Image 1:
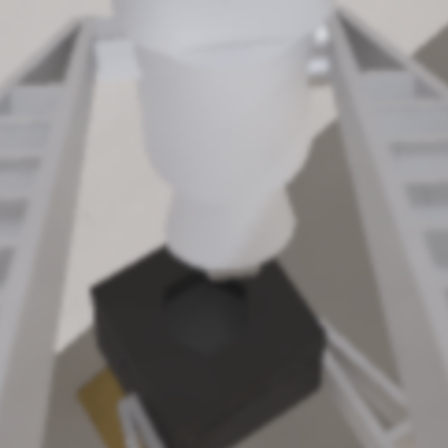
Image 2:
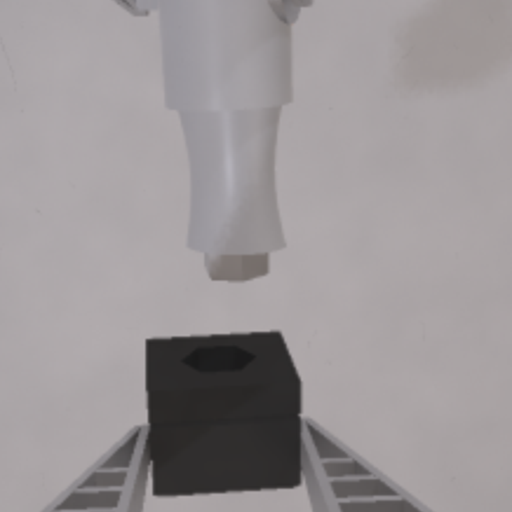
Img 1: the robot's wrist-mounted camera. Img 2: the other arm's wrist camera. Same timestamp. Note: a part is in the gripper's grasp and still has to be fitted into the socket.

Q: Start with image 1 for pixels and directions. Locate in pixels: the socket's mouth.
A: [206, 309]

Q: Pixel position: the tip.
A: [229, 242]

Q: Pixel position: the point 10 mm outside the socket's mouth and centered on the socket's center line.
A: [206, 280]

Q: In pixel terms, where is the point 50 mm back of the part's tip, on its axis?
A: [225, 55]

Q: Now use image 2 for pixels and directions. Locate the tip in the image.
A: [236, 272]

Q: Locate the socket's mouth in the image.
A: [218, 358]

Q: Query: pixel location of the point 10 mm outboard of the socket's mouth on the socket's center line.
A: [216, 312]

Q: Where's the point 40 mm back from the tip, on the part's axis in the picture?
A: [226, 61]

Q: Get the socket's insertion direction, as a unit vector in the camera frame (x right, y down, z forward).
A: [0.03, 0.94, 0.34]

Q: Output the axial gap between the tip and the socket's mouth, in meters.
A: 0.0182 m

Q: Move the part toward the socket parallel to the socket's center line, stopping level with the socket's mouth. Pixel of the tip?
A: [239, 357]

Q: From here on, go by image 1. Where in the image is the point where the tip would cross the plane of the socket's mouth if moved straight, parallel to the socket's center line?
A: [228, 297]

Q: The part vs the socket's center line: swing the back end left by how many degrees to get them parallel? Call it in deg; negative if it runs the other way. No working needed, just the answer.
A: -1.0

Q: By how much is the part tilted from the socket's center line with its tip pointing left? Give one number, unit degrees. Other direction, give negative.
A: -1.0

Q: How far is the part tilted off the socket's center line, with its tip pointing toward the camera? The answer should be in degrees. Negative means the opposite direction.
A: -0.4

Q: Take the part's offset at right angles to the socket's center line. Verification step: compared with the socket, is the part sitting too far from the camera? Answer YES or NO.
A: YES

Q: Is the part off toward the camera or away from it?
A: away
